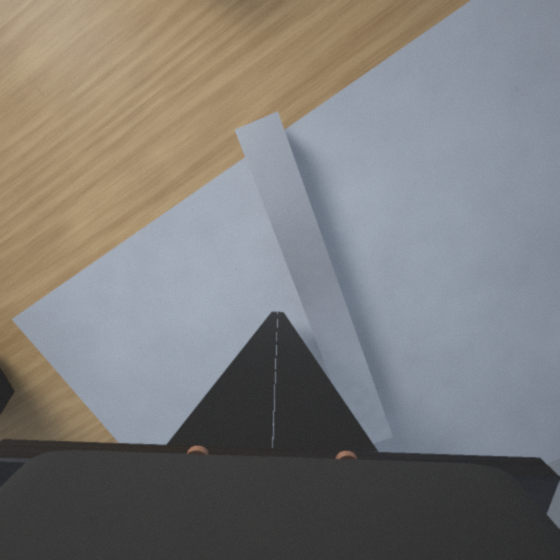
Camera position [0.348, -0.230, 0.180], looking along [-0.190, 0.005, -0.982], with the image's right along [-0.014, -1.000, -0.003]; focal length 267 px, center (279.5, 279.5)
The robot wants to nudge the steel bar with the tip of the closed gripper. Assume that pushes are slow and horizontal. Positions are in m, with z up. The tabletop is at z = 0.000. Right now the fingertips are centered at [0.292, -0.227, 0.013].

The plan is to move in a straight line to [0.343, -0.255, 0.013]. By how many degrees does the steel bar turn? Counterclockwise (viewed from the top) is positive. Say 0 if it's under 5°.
-14
